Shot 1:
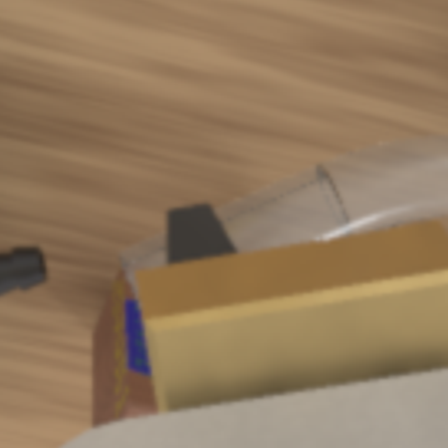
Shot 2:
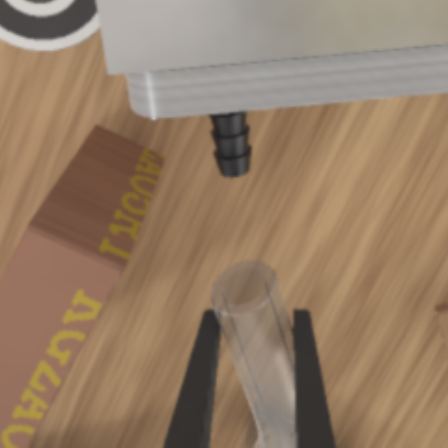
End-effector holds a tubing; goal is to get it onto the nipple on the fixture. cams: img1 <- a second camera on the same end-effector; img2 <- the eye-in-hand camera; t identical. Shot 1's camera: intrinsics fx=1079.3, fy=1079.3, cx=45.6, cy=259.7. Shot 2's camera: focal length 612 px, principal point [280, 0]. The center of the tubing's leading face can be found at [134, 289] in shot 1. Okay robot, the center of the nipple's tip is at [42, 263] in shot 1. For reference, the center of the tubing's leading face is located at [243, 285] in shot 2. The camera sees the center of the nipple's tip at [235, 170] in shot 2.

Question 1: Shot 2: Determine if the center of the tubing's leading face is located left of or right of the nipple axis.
Left
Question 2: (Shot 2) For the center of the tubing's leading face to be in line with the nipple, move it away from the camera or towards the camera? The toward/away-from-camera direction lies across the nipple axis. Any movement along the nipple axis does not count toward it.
Away
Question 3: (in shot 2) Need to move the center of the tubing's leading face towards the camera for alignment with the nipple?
No
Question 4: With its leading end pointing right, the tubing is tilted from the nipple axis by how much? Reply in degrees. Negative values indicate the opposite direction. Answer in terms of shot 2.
-9
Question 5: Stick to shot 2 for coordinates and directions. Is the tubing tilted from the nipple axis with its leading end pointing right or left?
Left
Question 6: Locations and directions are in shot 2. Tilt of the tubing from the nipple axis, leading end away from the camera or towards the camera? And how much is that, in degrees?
7 degrees towards
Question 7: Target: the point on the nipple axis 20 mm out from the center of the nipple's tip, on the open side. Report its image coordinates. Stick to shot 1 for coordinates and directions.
[159, 238]
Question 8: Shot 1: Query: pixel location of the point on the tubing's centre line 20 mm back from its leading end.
[256, 236]
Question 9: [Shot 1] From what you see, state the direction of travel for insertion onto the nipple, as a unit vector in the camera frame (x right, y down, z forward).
[-0.96, 0.21, 0.18]
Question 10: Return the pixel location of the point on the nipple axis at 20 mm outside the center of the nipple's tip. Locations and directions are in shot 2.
[245, 257]
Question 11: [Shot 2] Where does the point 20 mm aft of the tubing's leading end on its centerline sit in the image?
[269, 362]
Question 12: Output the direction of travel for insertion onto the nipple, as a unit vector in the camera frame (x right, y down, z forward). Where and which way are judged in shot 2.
[-0.09, -0.97, -0.22]
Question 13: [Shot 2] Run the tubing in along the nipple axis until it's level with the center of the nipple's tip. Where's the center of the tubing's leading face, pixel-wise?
[234, 209]
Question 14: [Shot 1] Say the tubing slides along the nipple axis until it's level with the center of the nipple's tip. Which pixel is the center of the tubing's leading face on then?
[37, 310]
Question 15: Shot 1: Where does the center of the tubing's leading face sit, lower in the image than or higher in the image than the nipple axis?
Lower
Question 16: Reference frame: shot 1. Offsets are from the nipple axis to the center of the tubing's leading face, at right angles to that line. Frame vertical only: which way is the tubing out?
Toward the bottom
